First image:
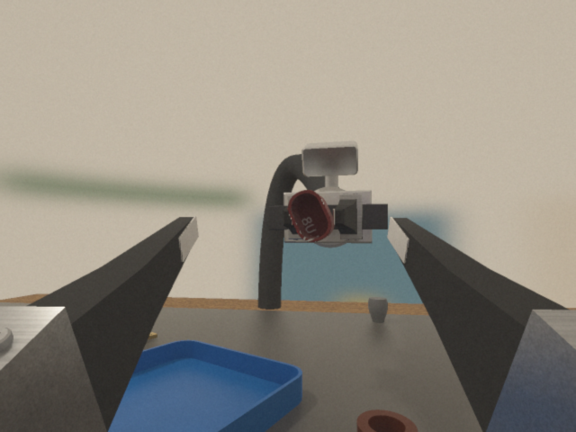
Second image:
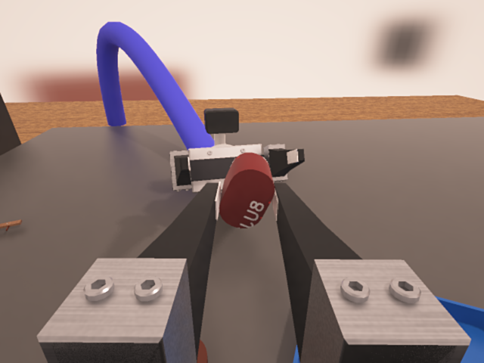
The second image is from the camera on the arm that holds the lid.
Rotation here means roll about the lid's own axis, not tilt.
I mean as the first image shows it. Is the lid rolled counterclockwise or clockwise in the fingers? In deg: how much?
counterclockwise, 24 degrees
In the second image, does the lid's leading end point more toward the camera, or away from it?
away
